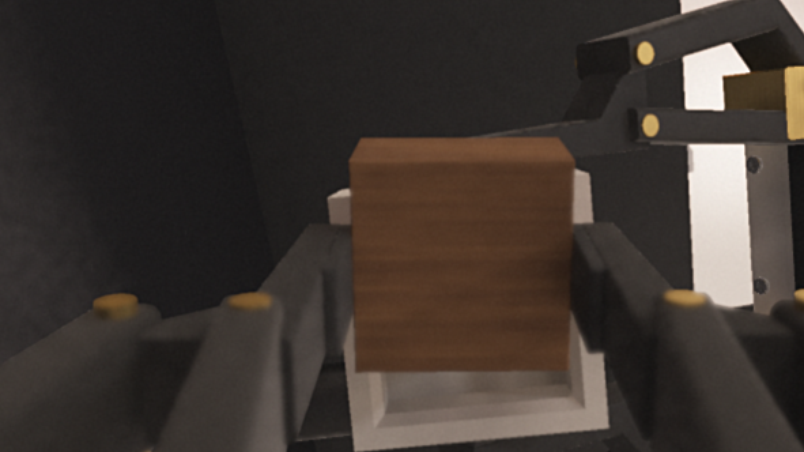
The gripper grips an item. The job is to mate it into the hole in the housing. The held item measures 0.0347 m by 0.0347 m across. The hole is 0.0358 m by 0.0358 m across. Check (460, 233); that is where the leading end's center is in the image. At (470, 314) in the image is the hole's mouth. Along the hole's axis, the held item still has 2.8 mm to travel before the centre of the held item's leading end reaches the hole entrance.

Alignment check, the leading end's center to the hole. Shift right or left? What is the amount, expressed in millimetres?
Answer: 1.9 mm right
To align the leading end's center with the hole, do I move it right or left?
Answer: Right
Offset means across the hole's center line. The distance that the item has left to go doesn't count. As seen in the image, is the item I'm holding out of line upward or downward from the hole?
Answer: upward
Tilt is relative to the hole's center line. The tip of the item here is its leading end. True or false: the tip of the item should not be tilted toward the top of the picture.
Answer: True
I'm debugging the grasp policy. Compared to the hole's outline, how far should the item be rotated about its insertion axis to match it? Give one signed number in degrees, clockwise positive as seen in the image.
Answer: -5°
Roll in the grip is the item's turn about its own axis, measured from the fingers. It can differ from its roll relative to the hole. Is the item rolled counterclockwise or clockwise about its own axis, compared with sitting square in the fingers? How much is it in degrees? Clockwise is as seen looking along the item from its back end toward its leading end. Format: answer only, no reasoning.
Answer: 0 degrees
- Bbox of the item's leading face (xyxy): [361, 137, 558, 324]
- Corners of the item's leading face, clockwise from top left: (361, 137), (558, 137), (553, 322), (366, 324)
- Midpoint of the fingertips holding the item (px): (461, 260)
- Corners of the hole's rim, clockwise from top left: (364, 227), (558, 210), (574, 399), (383, 417)
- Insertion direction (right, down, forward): [-0.02, -0.11, 0.99]
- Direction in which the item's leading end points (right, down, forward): [-0.03, -0.25, 0.97]
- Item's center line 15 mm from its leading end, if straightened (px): (460, 242)
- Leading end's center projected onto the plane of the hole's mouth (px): (460, 231)
